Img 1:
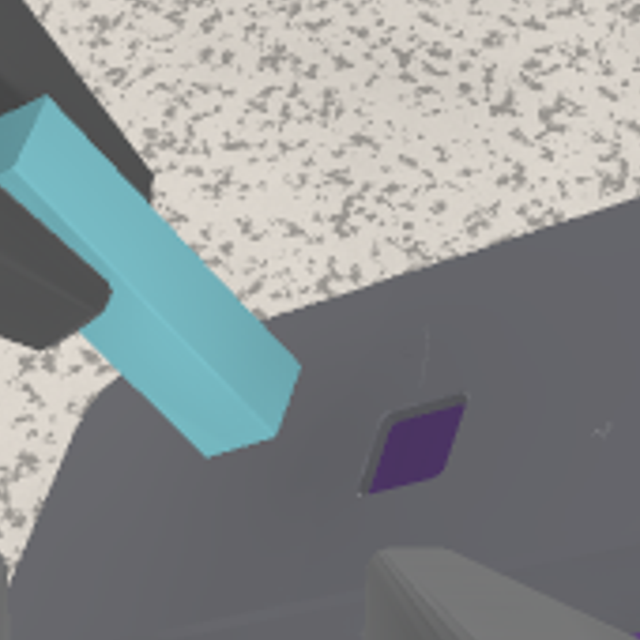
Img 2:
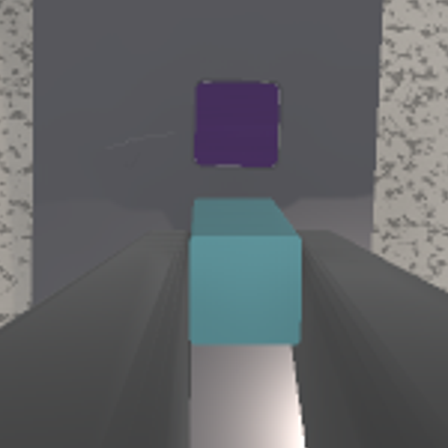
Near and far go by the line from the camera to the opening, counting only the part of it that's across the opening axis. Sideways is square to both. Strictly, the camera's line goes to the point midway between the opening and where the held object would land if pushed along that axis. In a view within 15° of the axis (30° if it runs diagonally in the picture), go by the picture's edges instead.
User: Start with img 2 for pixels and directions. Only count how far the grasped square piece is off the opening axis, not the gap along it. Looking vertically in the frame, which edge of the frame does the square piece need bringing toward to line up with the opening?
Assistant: The top edge
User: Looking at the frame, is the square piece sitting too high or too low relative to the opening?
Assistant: Too low
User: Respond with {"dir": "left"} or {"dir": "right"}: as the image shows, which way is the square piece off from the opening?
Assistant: {"dir": "left"}
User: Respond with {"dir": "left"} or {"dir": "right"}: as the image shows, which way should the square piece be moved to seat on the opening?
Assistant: {"dir": "right"}
